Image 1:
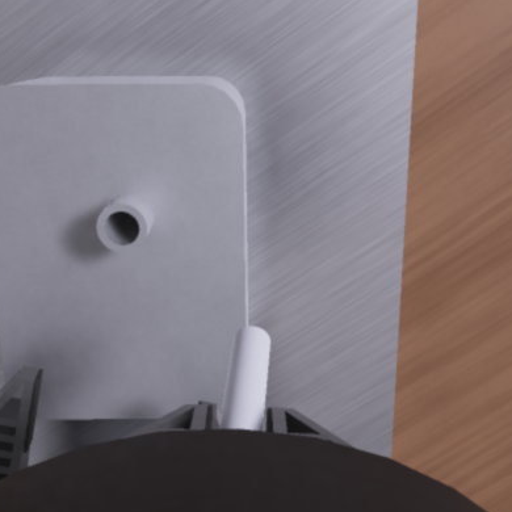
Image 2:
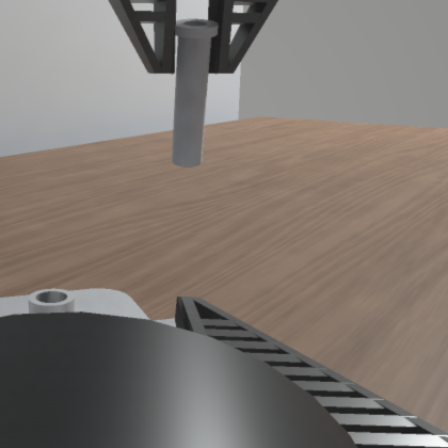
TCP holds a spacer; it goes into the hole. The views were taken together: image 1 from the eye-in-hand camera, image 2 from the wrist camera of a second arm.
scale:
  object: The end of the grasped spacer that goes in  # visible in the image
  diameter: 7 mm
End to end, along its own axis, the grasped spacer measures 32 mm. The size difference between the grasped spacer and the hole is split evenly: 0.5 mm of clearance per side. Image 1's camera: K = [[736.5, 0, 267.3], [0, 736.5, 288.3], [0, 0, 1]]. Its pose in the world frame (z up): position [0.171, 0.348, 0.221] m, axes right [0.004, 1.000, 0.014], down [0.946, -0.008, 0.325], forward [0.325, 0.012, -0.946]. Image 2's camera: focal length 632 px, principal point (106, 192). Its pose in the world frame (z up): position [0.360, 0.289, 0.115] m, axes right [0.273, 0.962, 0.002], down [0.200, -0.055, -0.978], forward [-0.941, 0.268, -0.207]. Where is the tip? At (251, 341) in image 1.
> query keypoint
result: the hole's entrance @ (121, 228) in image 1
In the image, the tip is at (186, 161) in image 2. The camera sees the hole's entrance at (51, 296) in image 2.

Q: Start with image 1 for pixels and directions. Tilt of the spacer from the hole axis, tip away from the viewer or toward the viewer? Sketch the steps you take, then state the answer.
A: Tip at (251, 341)
20 mm back along its center line: (242, 413)
If it were straight, that would be at (251, 388)
The difference has a component of 28.3 px away from the viewer
At about 5.45 px/mm, that's 28.3 / 5.45 = 5.2 mm
Its tail end leans asin(5.2 / 20) = 15° that way, so its tip points toward the viewer
Answer: Toward
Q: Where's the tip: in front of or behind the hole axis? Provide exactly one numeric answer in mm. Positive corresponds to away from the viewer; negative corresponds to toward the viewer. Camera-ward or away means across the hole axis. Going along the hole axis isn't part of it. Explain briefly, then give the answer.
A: Image 1: tip at (251, 341), hole at (121, 228)
Image 2: tip at (186, 161), hole at (51, 296)
Let g be the gap along the axis, d the offset away from image 1's camera, and s the offset to the right in image 1
s ≈ 32.5 mm
In image 1 it looks 3.7 mm out along the axis: 0.3 g + 0.91 d - 0.3 s = 3.7
In image 2 it looks 30.2 mm out along the axis: 0.93 g - 0.36 d - 0.05 s = 30.2
Solving: g = 35.4 mm, d = 3.1 mm
Answer: 3.1
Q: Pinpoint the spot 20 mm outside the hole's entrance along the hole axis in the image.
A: (104, 252)
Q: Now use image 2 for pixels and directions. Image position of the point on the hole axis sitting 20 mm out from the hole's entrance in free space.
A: (50, 219)
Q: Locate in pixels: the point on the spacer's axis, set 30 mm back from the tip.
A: (194, 31)
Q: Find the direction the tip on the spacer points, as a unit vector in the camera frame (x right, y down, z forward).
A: [0.00, 0.89, 0.45]
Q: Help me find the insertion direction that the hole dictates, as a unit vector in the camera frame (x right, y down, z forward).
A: [0.00, 0.98, 0.21]
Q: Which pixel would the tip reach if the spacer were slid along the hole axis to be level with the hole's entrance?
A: (182, 304)
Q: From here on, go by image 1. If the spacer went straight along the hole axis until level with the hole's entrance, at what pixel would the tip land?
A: (252, 282)
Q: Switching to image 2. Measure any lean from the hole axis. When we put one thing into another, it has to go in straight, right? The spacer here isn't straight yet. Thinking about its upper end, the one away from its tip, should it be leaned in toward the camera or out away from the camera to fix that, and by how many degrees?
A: Out away from the camera, 15 degrees.
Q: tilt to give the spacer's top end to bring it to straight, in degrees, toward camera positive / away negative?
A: -15°
